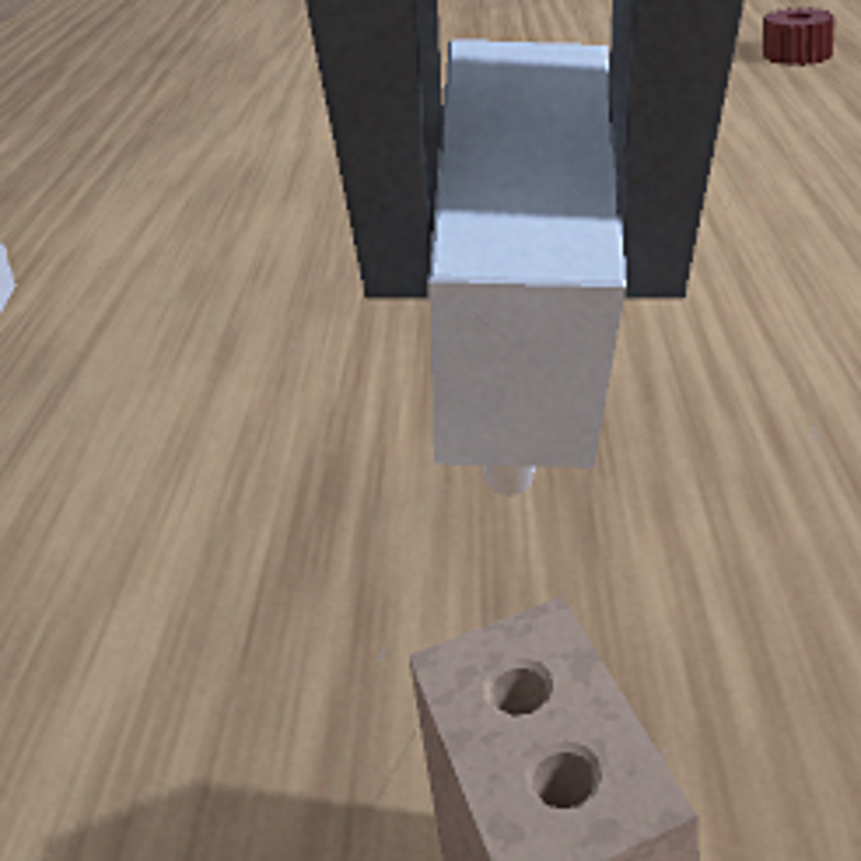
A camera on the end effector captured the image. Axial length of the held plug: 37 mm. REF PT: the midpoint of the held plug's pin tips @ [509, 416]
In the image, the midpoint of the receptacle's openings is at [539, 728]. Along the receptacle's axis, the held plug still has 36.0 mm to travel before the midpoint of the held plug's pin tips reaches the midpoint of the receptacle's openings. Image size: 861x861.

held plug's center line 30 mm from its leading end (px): [523, 211]
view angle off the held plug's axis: 31°
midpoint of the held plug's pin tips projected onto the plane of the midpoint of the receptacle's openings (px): [539, 689]
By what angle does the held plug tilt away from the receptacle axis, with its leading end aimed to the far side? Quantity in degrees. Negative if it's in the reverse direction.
23
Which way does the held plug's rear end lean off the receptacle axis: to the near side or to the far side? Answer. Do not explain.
near side
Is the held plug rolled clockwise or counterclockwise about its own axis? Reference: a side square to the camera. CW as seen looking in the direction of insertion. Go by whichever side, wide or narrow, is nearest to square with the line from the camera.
counterclockwise
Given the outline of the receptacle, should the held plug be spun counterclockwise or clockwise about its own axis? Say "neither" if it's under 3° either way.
counterclockwise
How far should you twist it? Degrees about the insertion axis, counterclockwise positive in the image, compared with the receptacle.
+23
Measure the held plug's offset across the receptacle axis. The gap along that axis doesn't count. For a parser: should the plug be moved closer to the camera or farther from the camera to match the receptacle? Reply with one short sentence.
It should be moved closer to the camera.
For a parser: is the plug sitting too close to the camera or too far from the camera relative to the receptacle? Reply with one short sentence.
It is too far from the camera.
